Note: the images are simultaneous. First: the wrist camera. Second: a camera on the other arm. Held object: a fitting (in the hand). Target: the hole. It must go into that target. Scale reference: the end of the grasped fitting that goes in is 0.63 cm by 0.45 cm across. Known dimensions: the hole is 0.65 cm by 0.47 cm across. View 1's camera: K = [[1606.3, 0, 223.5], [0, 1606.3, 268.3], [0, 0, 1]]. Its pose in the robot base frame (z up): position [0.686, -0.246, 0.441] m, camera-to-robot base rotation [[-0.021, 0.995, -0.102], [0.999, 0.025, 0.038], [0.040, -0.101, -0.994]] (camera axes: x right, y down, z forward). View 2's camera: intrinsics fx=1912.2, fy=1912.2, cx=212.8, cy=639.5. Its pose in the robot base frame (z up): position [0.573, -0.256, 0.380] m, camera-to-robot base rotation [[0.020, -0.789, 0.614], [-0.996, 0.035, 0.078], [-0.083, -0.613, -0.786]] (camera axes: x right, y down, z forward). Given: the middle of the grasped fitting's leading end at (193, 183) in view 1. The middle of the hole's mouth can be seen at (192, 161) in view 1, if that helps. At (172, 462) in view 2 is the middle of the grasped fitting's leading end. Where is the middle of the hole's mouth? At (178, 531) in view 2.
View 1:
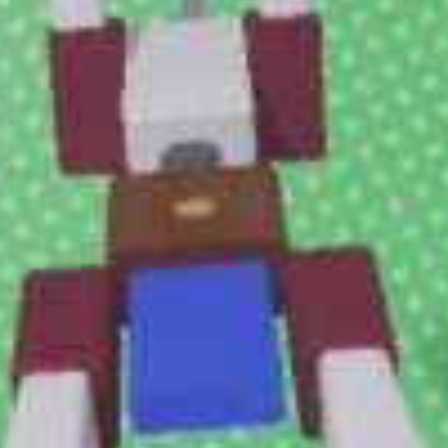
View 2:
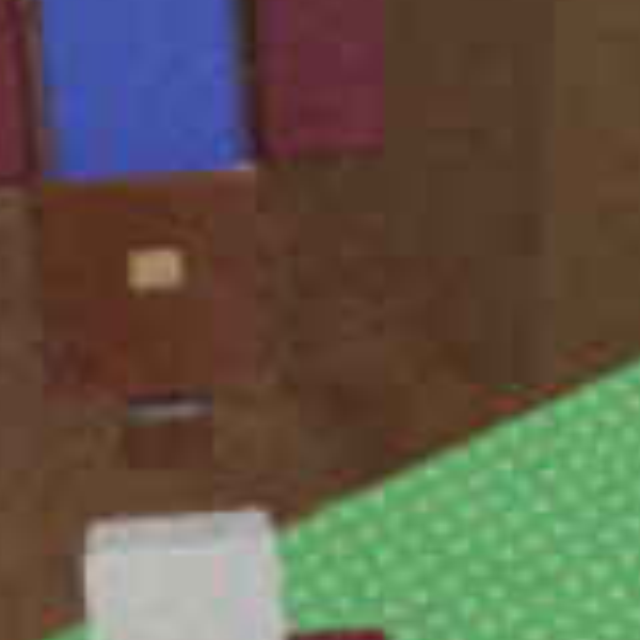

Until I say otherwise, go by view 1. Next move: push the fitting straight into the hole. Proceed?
Yes. It's lined up and straight, so slide it straight in.

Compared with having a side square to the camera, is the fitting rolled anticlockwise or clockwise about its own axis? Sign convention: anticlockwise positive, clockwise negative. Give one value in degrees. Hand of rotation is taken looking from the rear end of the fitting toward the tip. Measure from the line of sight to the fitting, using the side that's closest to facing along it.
+1

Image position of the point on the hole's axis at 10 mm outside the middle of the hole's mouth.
(195, 209)

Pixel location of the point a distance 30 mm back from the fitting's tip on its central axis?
(204, 354)

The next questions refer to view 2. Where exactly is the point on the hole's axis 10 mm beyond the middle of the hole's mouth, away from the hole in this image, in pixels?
(165, 385)

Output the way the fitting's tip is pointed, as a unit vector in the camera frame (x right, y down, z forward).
[0.08, 0.96, 0.27]

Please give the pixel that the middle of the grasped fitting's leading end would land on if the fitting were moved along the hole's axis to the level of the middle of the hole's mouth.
(178, 531)

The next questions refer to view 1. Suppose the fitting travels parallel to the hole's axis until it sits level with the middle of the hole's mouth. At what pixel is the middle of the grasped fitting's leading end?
(192, 161)
